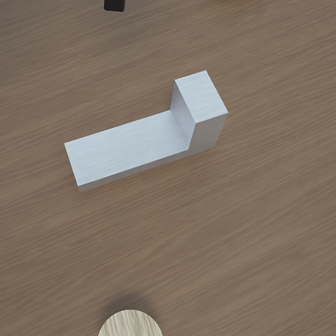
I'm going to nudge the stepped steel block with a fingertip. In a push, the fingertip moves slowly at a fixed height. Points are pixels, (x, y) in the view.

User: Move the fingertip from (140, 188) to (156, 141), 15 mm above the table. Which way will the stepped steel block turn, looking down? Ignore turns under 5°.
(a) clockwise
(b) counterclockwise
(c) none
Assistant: a
